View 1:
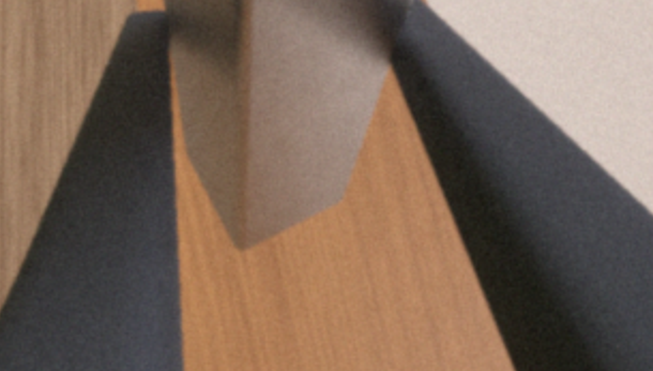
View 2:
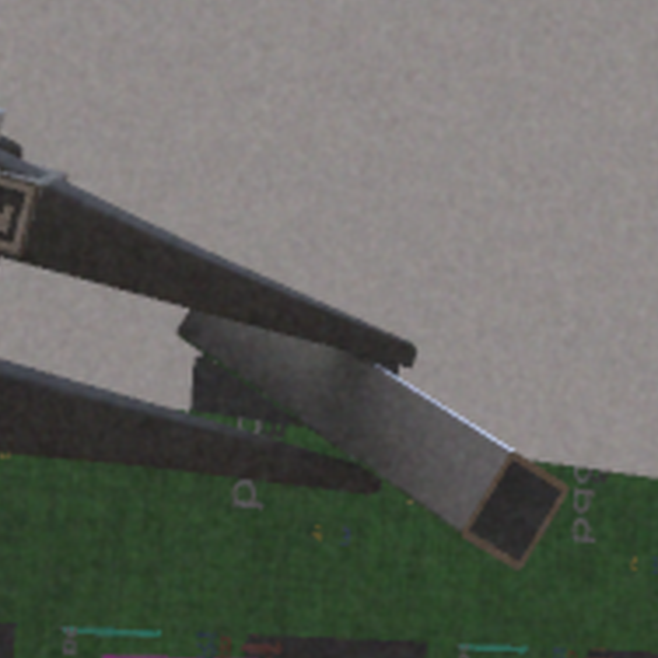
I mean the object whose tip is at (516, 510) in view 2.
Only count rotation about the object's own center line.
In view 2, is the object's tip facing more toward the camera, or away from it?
Toward
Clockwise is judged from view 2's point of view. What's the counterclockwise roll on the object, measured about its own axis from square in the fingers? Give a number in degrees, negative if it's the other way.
-22
